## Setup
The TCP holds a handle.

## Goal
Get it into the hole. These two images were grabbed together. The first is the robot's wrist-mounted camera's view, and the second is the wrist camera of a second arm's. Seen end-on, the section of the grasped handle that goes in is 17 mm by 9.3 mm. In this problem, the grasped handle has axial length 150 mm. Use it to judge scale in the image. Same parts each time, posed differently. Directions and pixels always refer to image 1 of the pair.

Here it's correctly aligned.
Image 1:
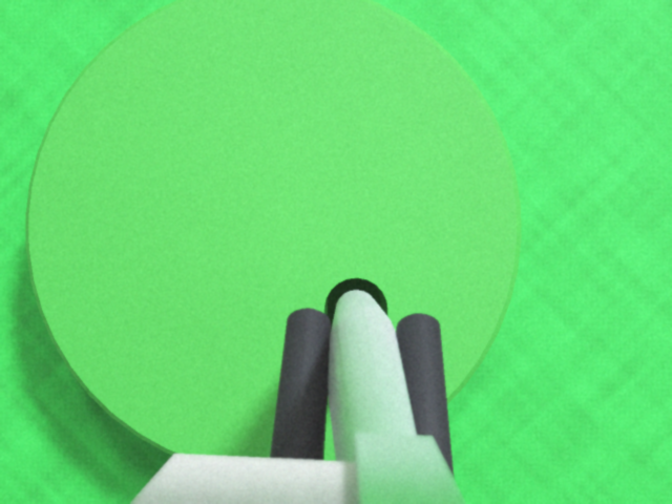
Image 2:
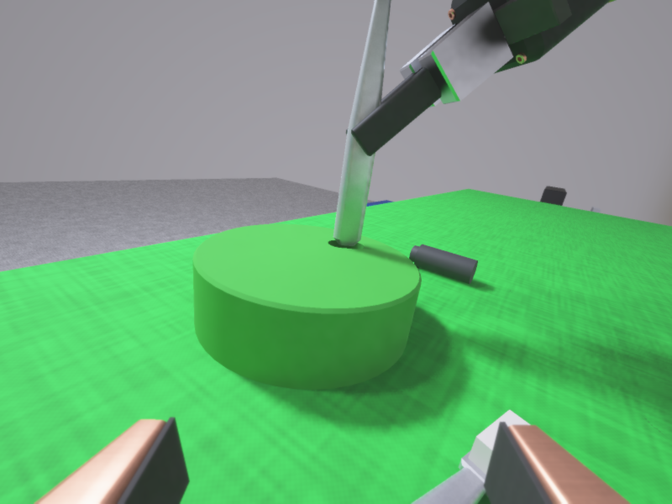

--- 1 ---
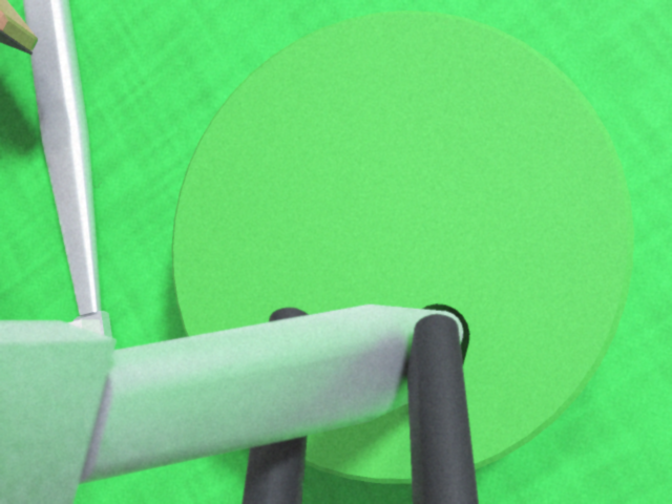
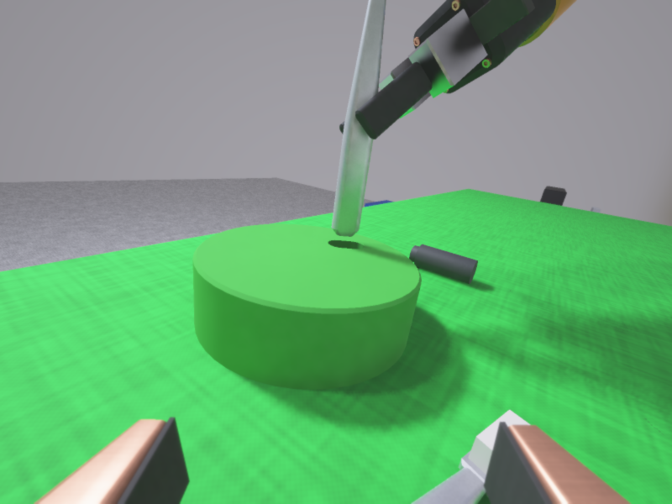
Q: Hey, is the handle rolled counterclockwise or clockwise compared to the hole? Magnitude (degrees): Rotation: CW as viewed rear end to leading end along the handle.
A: 0.0°

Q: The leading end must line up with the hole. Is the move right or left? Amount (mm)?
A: Left, 2.4 mm

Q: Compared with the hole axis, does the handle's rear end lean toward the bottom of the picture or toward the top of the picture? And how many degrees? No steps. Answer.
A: Up, 0.2°

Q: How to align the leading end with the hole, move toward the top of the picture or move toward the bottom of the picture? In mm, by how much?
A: Down, 0.8 mm
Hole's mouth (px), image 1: (434, 351)

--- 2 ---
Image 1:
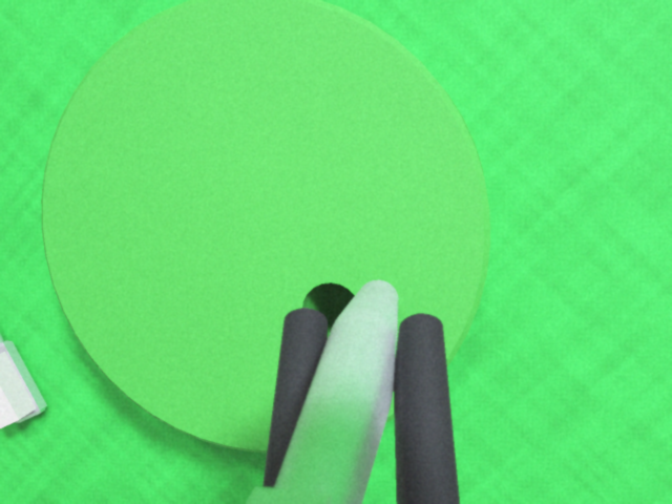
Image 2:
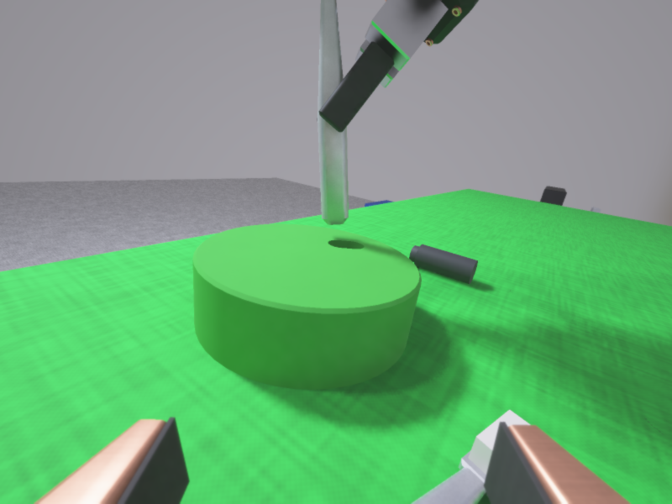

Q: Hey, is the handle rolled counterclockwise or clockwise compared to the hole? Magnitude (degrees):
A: Clockwise, 1.3°

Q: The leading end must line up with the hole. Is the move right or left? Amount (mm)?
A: Left, 12.7 mm

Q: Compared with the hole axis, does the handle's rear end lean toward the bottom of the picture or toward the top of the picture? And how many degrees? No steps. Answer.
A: Up, 8.6°

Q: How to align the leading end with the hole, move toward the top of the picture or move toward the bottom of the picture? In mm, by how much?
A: Down, 5.9 mm
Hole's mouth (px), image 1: (331, 326)
